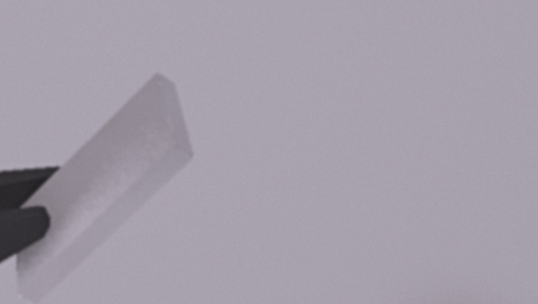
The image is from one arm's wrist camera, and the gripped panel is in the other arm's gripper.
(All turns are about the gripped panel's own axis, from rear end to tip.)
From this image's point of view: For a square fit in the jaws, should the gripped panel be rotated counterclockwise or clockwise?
Clockwise
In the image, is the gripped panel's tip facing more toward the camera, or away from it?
Toward
